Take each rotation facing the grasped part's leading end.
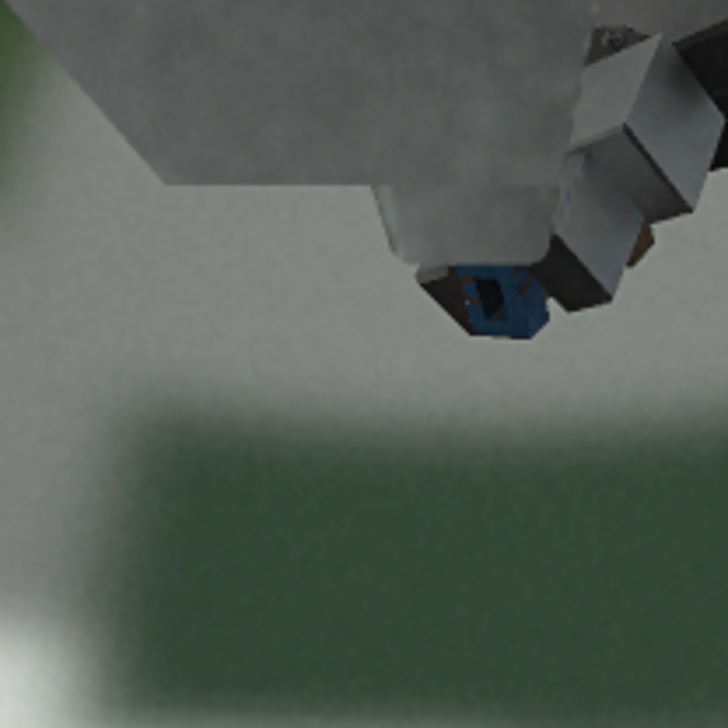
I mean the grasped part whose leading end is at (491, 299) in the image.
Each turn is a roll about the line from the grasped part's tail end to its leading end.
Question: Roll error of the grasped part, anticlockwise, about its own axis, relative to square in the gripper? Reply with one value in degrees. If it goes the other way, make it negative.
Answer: -16
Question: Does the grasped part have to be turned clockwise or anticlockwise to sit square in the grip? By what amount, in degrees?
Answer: 16° anticlockwise
